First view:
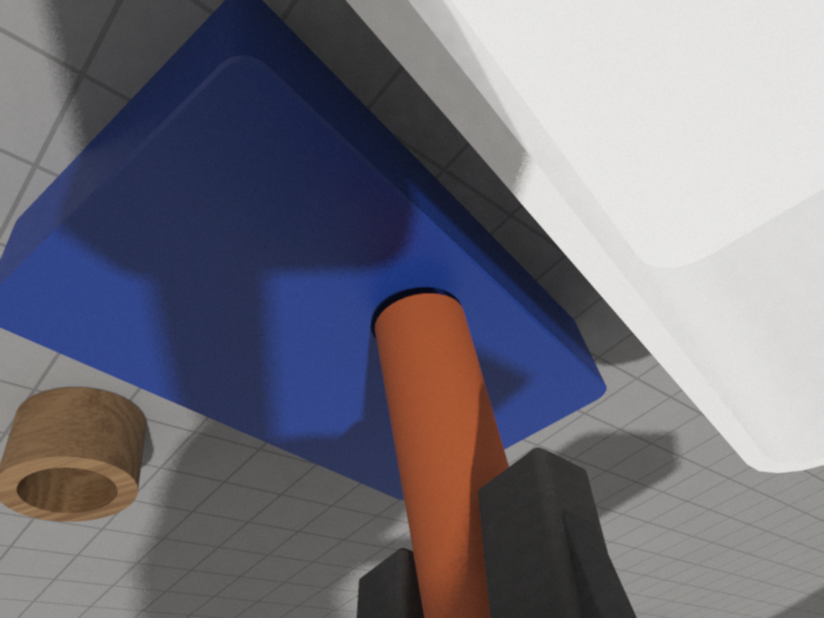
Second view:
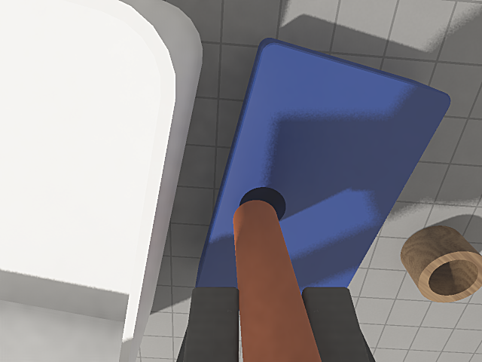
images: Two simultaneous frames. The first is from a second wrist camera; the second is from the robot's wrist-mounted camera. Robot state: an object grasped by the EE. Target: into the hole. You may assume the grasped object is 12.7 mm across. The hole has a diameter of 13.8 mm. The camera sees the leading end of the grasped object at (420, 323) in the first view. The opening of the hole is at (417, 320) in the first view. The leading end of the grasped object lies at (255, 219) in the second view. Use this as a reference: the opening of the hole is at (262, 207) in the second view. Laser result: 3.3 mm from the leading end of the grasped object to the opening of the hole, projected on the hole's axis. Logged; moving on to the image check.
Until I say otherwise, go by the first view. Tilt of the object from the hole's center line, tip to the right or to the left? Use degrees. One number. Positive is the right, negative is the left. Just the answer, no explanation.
1
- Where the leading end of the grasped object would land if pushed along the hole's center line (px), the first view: (415, 306)
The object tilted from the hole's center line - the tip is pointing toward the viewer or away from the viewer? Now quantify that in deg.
Toward, 4°
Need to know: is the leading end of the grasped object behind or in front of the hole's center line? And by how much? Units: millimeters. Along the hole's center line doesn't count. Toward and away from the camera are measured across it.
In front, 3.0 mm
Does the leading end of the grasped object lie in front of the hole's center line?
Yes
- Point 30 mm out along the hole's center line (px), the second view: (270, 282)
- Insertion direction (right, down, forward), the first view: [-0.17, -0.72, 0.68]
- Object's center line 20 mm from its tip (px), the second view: (263, 264)
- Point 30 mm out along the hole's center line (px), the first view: (464, 511)
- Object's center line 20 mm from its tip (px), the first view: (450, 453)
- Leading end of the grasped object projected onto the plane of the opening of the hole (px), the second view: (254, 213)
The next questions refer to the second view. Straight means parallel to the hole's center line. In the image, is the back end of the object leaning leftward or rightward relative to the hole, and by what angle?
Rightward, 4°
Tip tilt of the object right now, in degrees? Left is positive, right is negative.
+4°
